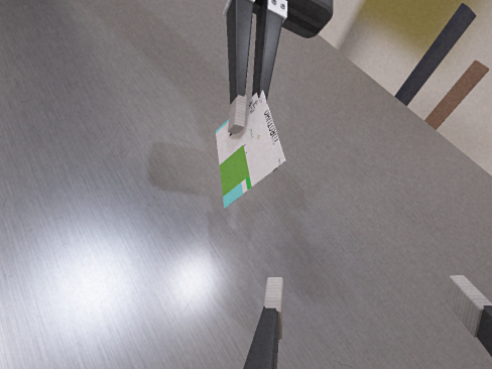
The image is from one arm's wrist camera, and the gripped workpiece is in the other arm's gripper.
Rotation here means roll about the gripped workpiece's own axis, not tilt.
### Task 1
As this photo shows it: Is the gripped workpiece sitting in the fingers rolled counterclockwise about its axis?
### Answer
no
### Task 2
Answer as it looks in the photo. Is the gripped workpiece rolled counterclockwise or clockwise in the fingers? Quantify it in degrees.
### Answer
24° clockwise
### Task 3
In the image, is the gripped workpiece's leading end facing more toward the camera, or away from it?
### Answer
toward
